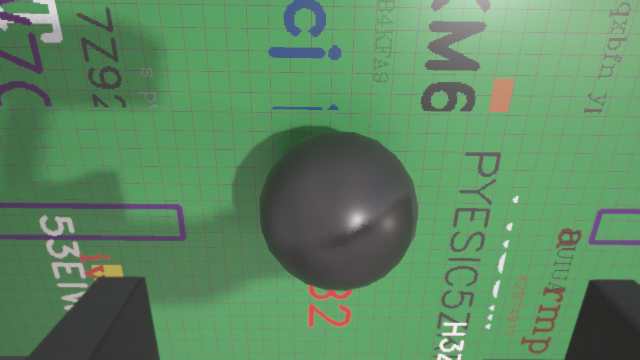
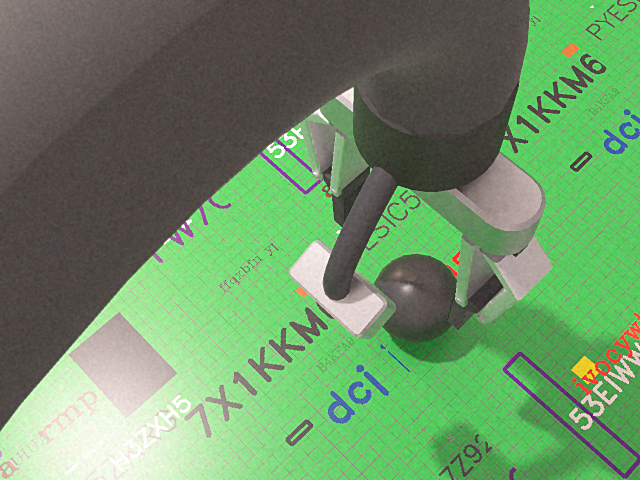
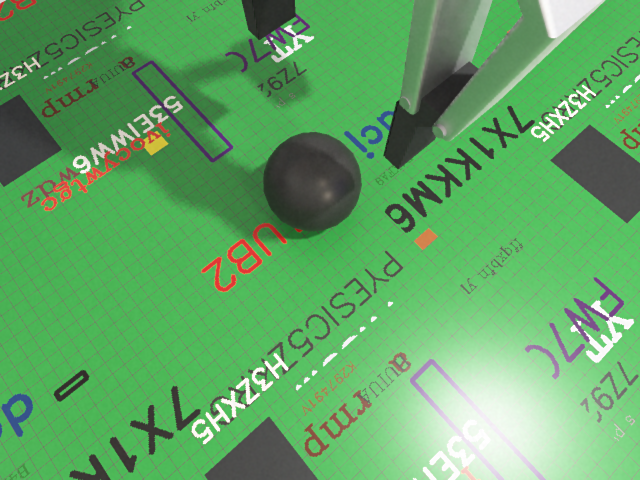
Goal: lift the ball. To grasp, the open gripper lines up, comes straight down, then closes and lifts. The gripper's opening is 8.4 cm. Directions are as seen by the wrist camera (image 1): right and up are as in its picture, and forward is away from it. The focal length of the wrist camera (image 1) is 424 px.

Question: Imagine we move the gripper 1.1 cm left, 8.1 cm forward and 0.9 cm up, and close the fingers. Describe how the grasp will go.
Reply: It's held firmly, and lifts cleanly.

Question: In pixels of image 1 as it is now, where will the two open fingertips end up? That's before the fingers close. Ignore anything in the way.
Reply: (206, 231) and (421, 233)

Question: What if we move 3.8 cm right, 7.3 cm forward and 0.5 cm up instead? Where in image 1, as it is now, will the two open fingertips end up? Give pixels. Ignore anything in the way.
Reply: (332, 244) and (557, 246)
